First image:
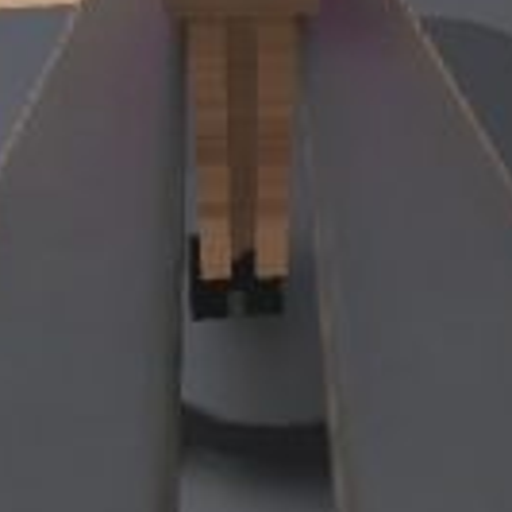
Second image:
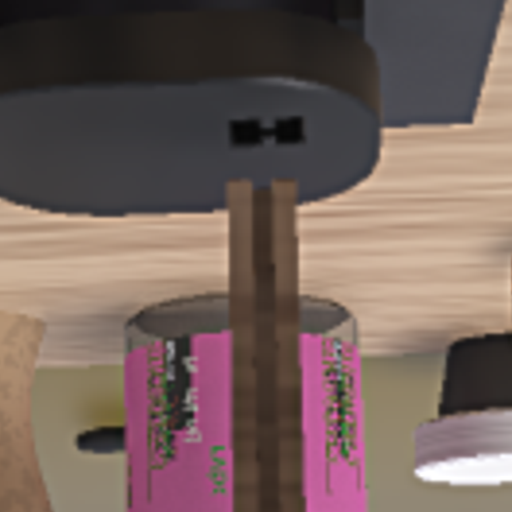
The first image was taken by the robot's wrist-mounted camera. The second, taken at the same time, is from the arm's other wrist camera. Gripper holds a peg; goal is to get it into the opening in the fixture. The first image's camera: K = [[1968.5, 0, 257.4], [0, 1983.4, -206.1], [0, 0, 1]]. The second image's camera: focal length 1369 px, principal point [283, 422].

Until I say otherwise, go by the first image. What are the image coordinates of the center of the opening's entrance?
[234, 273]

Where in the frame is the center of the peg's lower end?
[242, 238]

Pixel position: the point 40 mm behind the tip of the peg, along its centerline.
[240, 22]

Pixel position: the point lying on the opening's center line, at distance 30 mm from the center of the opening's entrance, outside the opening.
[227, 103]

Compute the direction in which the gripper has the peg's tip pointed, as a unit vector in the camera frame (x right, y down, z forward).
[0.00, 0.57, 0.82]

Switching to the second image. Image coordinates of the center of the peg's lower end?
[262, 191]

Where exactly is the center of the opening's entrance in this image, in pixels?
[267, 133]

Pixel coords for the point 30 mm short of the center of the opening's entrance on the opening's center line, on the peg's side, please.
[276, 396]

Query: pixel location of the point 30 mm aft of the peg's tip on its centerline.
[268, 454]

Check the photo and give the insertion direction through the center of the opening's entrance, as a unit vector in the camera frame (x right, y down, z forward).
[-0.04, -0.98, 0.17]

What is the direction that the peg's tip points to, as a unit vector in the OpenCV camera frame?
[-0.03, -0.97, 0.25]

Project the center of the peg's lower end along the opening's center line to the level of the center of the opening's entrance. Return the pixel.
[260, 133]

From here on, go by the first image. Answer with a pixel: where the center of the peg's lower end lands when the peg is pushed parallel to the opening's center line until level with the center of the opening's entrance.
[244, 273]

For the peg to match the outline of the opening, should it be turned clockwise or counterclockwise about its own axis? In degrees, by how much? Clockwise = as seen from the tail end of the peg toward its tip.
counterclockwise, 2°

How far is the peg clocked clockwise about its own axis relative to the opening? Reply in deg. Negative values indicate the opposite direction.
2

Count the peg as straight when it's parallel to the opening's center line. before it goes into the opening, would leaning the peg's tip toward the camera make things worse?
no

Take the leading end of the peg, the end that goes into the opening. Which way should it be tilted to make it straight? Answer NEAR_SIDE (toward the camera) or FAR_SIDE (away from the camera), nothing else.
NEAR_SIDE
